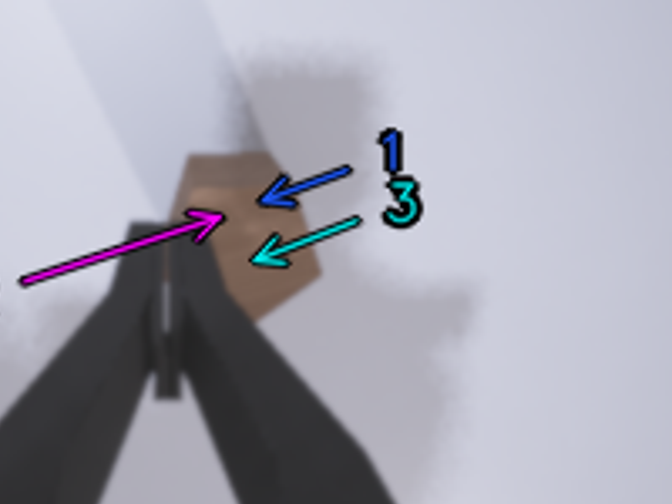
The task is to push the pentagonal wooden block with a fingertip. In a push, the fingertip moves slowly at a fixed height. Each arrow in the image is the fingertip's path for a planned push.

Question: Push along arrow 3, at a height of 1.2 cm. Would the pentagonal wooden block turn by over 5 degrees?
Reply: Yes
